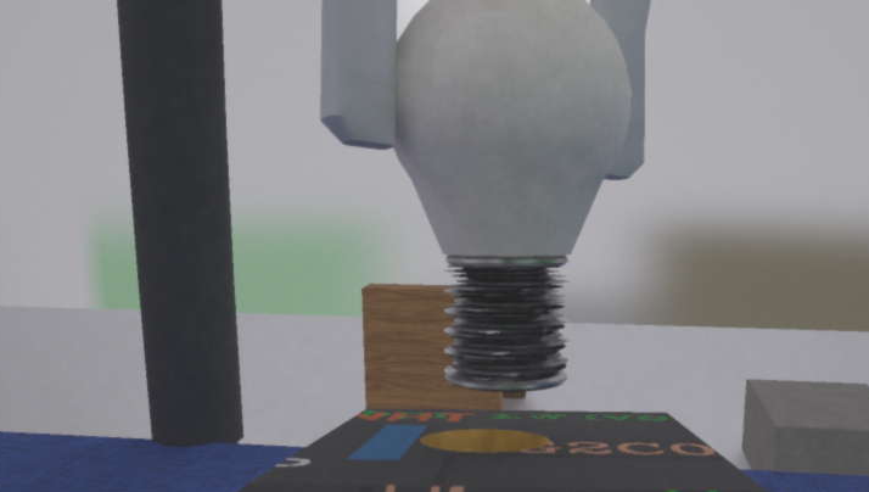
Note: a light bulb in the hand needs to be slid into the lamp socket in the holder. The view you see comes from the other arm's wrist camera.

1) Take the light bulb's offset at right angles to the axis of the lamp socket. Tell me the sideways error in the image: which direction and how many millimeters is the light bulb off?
Right, 2 mm
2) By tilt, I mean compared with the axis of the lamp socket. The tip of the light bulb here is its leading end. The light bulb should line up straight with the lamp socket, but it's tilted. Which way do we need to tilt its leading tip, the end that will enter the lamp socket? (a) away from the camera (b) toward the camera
b
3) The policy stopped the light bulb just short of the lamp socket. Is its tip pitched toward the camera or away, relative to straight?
Its tip is pitched away from the camera.
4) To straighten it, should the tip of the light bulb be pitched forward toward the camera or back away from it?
The tip should be pitched forward toward the camera.
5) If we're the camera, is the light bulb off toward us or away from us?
toward us
